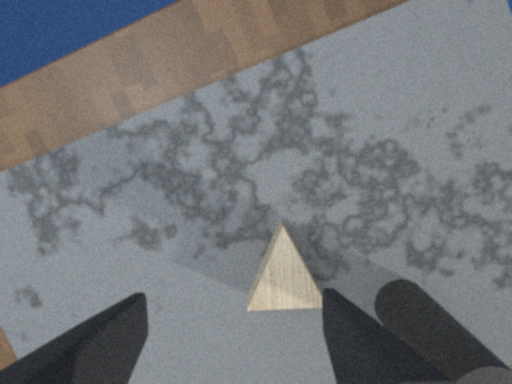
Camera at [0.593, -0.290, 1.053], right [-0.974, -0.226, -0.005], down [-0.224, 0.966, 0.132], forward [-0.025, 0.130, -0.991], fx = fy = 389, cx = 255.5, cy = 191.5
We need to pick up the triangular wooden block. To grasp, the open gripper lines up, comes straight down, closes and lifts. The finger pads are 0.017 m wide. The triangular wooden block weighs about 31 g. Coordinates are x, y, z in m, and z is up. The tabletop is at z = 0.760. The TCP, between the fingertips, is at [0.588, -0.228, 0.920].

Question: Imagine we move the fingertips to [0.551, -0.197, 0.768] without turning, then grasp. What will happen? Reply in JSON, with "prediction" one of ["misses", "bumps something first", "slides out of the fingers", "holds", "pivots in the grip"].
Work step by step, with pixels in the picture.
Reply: Open fingertips: [242, 273] and [325, 271]
Their height above the table: 0.008 m
Way in: clear.
The fingers overlap it by 0.022 m from their tips.
Width at the pads: 0.049 m
Once gripped, the pads press on it about 25° from head-on.
Weight: about 31 g
Center of mass: [284, 274], 0.001 m horizontally from the middle of where it's gripped
The pads can hold that.
Answer: {"prediction": "holds"}
